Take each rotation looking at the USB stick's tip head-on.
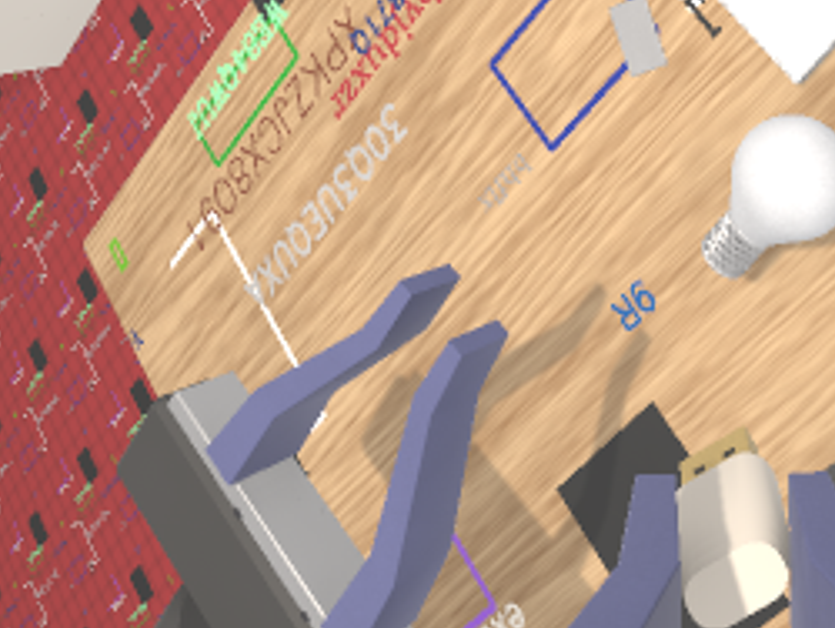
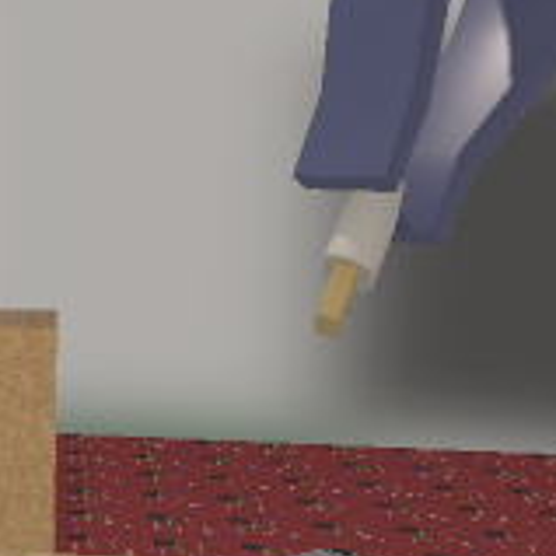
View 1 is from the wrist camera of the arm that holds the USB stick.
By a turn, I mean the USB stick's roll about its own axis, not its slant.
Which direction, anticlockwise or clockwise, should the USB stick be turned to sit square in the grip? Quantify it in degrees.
anticlockwise, 29°

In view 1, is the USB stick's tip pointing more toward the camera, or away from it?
away
